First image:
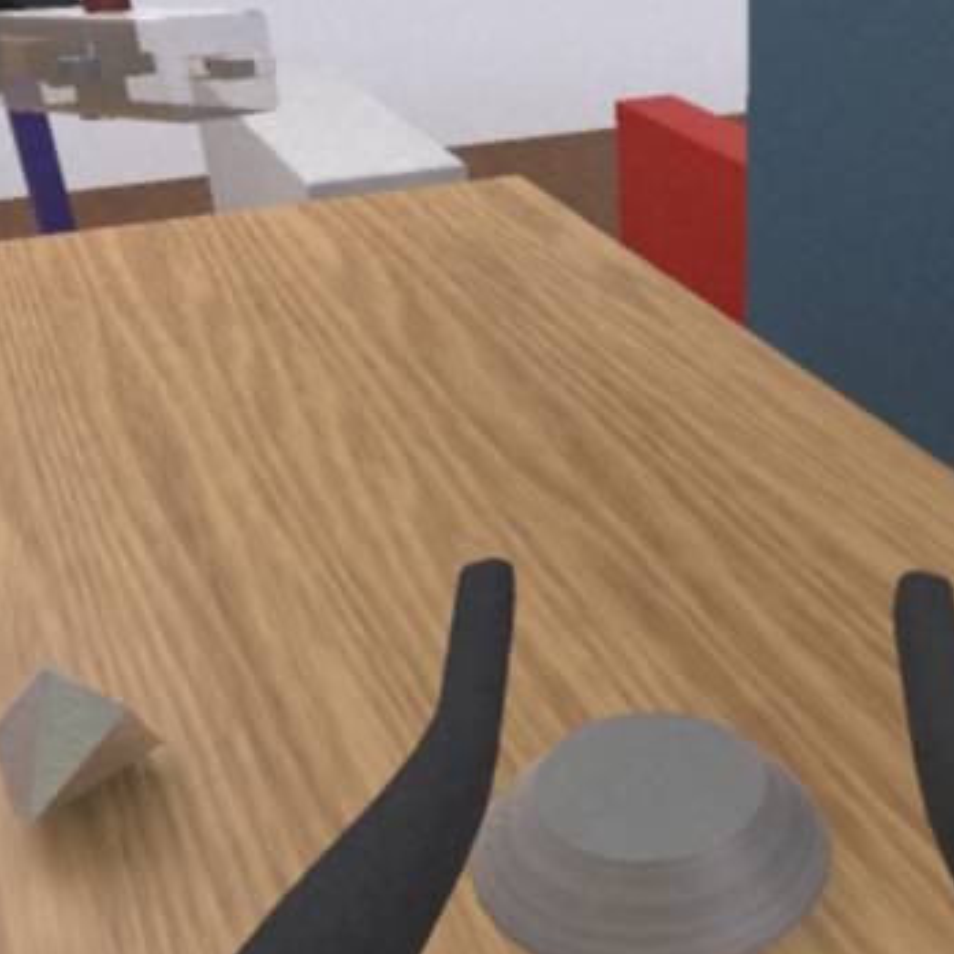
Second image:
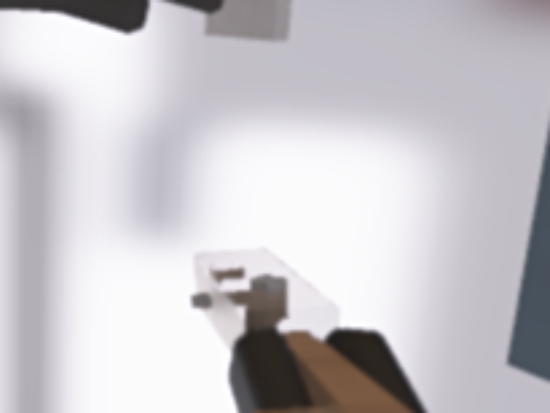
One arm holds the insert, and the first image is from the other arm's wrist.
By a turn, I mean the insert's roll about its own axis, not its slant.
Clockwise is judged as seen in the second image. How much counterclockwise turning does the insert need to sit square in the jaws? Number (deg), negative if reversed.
-4
